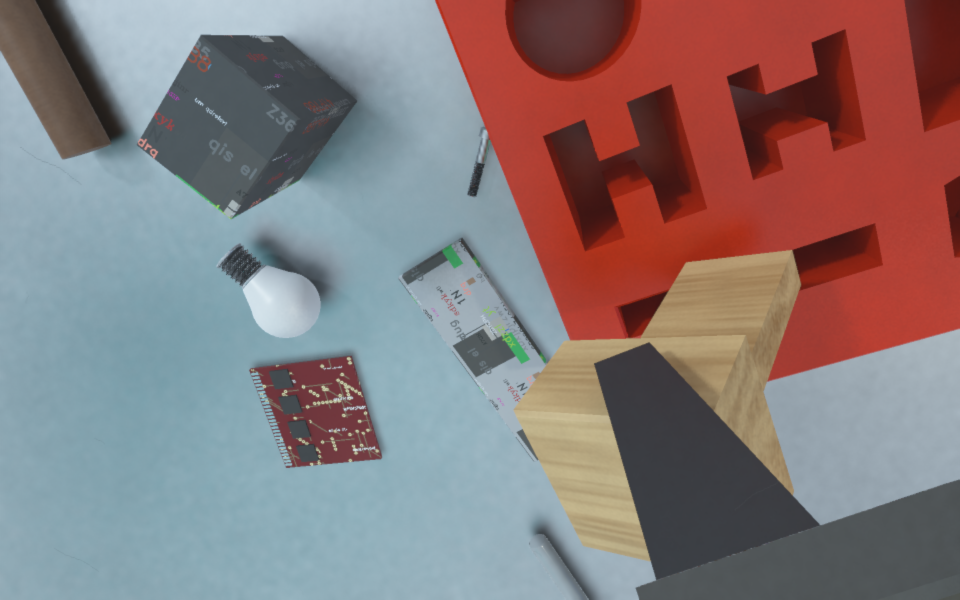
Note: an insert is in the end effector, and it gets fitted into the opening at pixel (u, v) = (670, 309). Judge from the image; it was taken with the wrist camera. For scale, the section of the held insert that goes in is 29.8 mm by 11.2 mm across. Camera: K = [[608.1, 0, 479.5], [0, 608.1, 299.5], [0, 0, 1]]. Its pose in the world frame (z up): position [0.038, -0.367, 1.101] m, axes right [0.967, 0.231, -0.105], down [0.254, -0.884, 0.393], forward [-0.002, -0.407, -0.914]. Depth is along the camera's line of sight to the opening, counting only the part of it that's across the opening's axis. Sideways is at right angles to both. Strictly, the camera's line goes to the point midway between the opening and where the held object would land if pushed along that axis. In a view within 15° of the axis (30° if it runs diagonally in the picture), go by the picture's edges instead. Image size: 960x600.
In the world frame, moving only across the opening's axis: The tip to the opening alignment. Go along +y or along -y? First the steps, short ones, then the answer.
Move right ≈ -23.1 mm, along [0.66, 0.75, 0.00]
Move to the far side ≈ 4.8 mm, along [0.75, -0.66, 0.00]
y: -23.1 × 0.75 + 4.8 × -0.66 = -20.5 mm
So: -y
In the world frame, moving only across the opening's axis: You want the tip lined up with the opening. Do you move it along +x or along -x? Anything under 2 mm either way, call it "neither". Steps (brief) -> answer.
Move right ≈ -23.1 mm, along [0.66, 0.75, 0.00]
Move to the far side ≈ 4.8 mm, along [0.75, -0.66, 0.00]
x: -23.1 × 0.66 + 4.8 × 0.75 = -11.6 mm
So: -x
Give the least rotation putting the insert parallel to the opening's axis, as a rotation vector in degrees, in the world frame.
[-21, 22, 0]
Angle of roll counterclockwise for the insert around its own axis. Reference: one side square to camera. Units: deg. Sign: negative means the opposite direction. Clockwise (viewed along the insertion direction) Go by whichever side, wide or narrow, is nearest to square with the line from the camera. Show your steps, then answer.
Across its tip, its midline runs from (691, 277) to (796, 267)
Square to the camera, that would run from (691, 253) to (793, 293)
So it's rolled about 34° counterclockwise
So: 34
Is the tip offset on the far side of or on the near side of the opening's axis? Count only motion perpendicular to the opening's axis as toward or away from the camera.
Near side
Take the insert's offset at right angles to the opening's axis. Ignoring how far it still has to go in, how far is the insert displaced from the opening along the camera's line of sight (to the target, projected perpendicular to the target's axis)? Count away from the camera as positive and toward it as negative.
-4.8 mm
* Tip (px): (741, 273)
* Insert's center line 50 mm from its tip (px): (688, 382)
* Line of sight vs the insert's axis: 34 degrees
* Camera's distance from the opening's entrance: 20.5 cm
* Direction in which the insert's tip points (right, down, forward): [0.53, -0.55, 0.65]
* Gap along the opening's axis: 10.3 mm
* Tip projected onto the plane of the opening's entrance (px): (731, 261)
